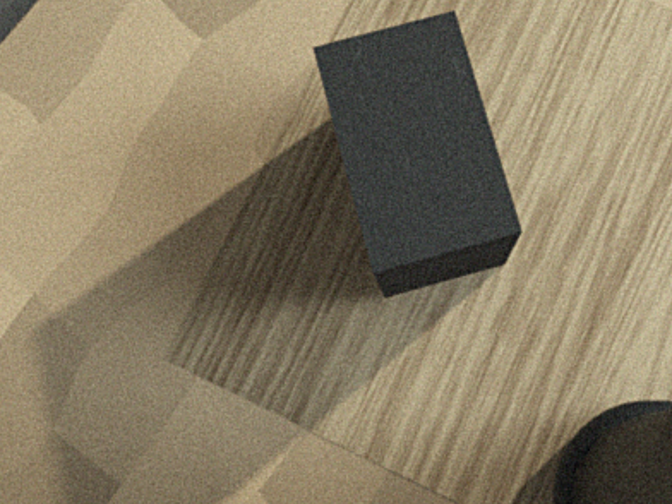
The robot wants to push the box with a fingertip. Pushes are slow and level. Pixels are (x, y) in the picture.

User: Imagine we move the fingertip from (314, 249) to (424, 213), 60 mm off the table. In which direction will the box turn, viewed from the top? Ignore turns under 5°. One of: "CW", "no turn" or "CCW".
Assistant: CCW
